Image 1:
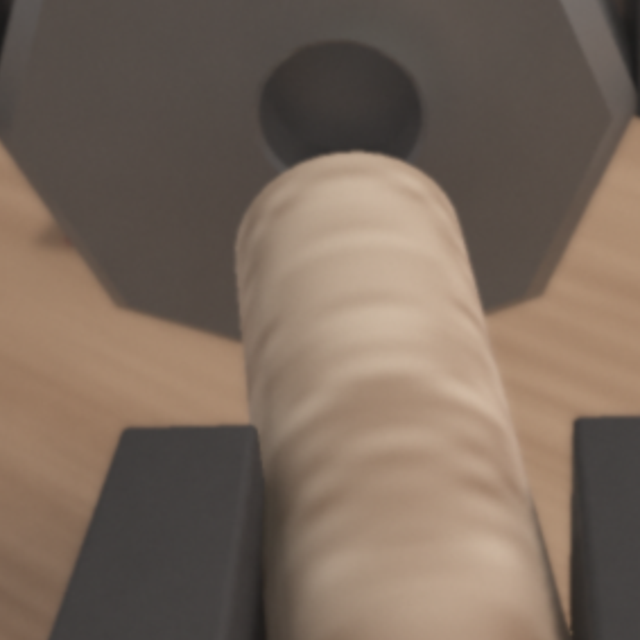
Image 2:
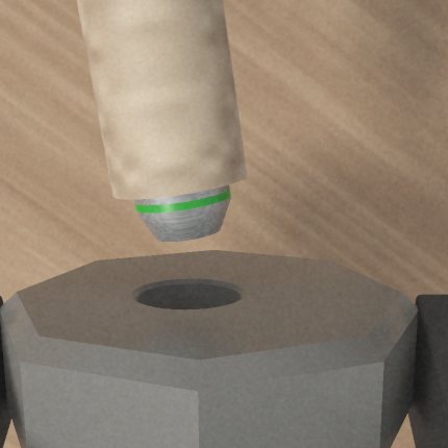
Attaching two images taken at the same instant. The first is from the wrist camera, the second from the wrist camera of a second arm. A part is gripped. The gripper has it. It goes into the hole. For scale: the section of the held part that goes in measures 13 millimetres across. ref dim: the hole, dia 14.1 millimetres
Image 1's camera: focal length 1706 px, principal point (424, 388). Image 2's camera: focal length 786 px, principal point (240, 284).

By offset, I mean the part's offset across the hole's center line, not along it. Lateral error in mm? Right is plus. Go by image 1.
0.8 mm
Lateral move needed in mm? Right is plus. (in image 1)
-0.8 mm
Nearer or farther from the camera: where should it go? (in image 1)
nearer
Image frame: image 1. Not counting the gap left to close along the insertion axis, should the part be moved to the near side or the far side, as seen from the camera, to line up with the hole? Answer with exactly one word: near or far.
near
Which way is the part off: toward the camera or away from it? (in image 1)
Away from the camera, 4.1 mm.
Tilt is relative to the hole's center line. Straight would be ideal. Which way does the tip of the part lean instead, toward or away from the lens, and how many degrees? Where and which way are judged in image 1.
Away from the lens, 2°
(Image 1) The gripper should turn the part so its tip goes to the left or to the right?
So the tip goes to the right.
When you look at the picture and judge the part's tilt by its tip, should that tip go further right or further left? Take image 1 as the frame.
The tip should go further right.
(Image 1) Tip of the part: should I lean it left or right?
Right.
